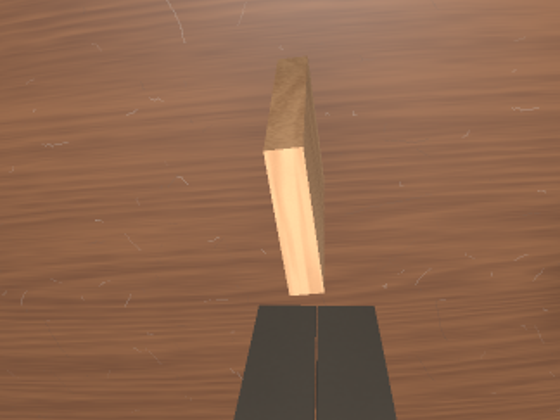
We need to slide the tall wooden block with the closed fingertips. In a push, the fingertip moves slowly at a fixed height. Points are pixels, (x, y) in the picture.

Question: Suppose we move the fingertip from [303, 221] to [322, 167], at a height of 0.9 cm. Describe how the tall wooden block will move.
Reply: It slides, and turns counterclockwise by about 10° (seen from above).
